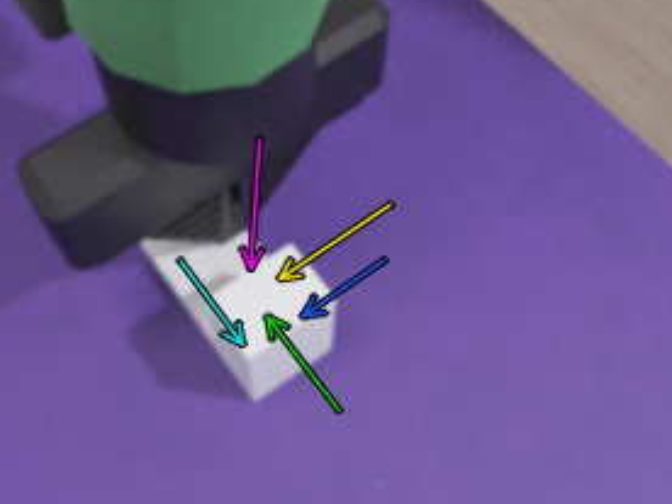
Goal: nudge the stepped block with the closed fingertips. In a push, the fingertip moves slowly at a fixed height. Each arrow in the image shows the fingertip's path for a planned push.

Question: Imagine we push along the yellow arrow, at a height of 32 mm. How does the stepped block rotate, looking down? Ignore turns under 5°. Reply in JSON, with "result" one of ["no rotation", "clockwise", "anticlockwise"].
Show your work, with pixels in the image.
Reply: The push goes from [390, 204] to [280, 278].
In the image, it goes mostly left.
The center of mass is at [254, 307]. Projected to the push's height, it's at [252, 295].
The push's line passes through the center of mass.
Pushing left, through the center of mass, slides it with almost no turn.
Answer: {"result": "no rotation"}
